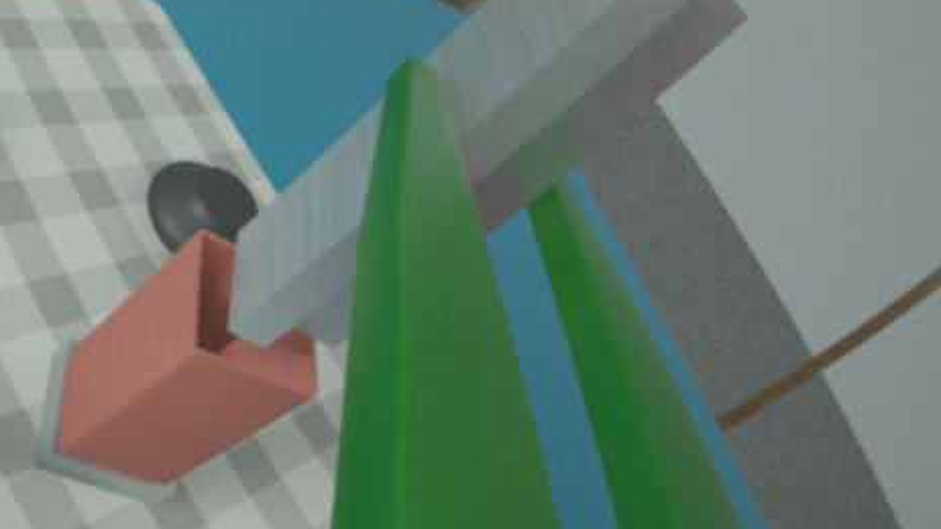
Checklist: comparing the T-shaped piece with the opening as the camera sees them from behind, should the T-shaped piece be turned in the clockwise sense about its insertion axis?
No
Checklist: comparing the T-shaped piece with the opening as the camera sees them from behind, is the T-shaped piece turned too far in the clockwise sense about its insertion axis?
Yes
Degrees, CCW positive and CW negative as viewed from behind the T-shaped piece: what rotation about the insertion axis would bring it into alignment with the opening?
5°
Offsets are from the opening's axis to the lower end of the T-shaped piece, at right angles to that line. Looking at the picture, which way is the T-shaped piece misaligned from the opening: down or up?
Down
